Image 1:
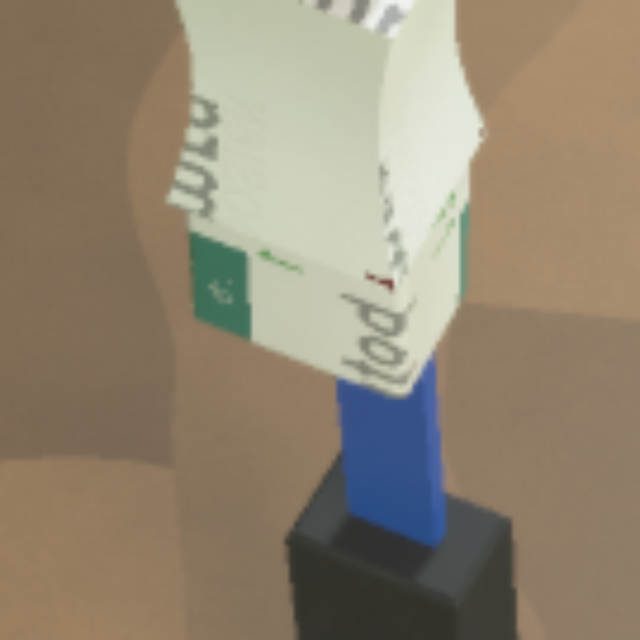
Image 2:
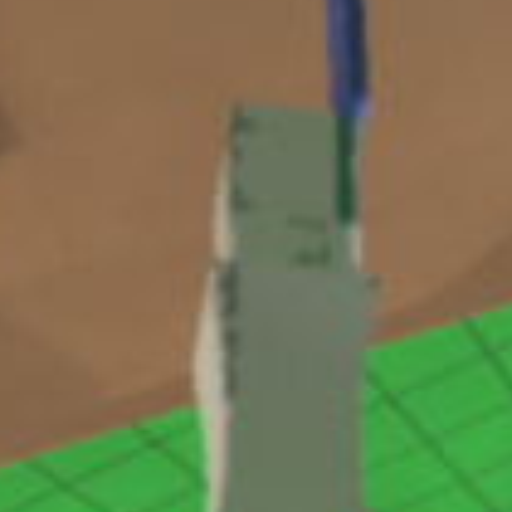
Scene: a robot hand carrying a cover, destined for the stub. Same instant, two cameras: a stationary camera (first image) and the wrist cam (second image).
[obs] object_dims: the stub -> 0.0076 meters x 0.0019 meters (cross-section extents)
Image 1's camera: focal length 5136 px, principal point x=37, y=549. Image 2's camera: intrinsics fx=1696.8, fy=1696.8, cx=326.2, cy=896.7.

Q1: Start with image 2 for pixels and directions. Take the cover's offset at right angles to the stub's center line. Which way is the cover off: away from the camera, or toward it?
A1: toward
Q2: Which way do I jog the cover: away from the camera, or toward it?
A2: away
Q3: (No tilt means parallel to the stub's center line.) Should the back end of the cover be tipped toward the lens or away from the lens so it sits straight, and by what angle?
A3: Toward the lens, 3.1°
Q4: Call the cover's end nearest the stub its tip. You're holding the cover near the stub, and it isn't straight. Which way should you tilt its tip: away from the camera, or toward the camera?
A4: away
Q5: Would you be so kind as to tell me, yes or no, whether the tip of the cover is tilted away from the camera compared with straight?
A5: No
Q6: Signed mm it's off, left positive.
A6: 6.6 mm
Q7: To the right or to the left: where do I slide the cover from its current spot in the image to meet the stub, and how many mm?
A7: To the right, 6.6 mm
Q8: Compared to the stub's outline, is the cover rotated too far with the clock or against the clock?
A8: against
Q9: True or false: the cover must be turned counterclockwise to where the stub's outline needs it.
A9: False
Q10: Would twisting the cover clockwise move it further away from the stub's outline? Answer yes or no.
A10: No
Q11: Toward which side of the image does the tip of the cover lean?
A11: Right
